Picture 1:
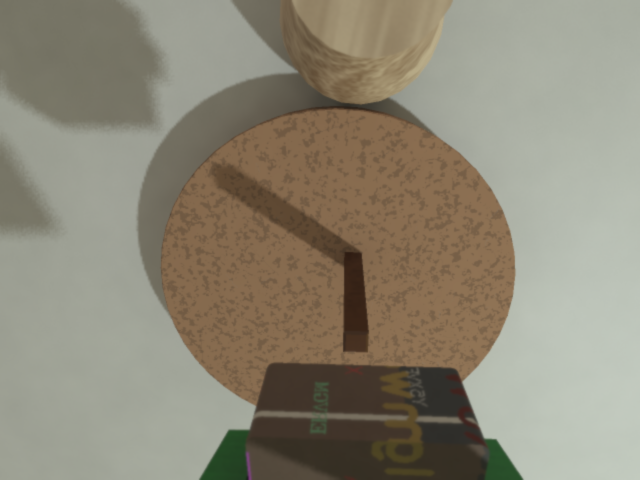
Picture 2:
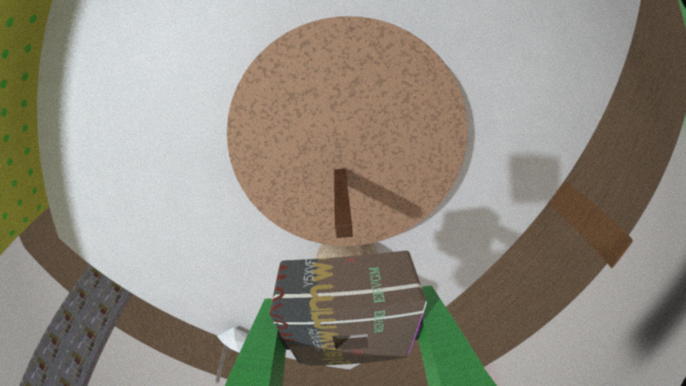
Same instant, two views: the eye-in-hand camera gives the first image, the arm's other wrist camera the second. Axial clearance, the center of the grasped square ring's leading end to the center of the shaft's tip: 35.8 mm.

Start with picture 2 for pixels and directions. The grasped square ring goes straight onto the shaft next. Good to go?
Yes. It's lined up and straight, so push it straight on.
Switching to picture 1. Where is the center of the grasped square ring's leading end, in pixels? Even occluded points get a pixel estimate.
(359, 436)
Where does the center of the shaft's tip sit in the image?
(355, 343)
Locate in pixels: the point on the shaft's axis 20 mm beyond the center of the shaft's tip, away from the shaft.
(357, 389)
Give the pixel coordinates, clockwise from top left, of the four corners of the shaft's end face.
(345, 334), (366, 335), (365, 352), (345, 351)
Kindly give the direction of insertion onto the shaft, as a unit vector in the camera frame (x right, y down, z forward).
[0.05, -0.35, 0.94]
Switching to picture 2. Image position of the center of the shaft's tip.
(344, 232)
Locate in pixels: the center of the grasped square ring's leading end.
(348, 295)
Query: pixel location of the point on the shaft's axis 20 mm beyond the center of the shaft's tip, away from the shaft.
(346, 263)
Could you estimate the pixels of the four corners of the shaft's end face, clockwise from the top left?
(336, 227), (350, 226), (351, 236), (337, 238)
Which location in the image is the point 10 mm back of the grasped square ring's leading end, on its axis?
(349, 318)
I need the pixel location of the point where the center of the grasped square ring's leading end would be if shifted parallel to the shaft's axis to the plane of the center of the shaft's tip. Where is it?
(344, 233)
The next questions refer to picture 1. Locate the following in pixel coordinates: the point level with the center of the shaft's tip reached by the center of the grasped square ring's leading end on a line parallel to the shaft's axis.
(355, 341)
